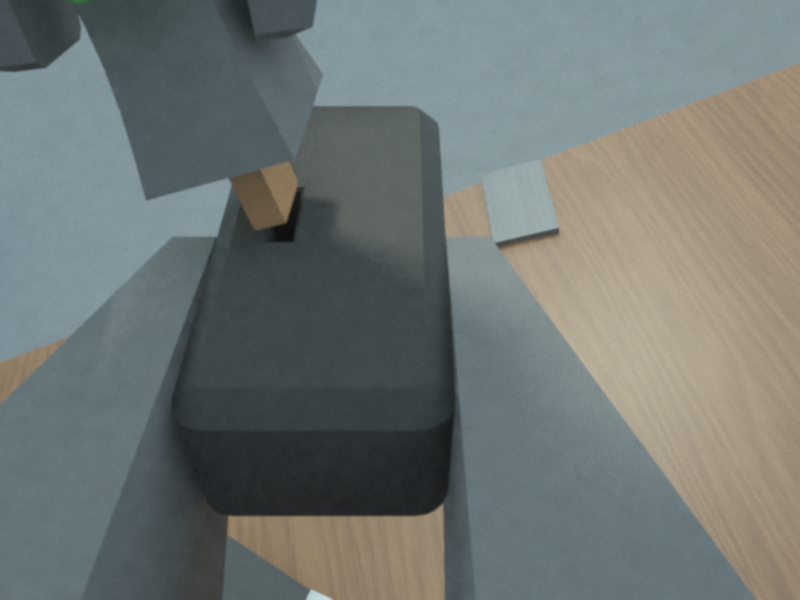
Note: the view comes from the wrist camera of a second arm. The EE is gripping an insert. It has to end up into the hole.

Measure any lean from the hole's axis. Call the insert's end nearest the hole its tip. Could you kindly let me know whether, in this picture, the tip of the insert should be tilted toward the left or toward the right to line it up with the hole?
The tip should be tilted toward the left.
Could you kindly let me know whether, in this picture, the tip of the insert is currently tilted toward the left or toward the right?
The tip is tilted toward the right.
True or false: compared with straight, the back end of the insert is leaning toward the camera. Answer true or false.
false
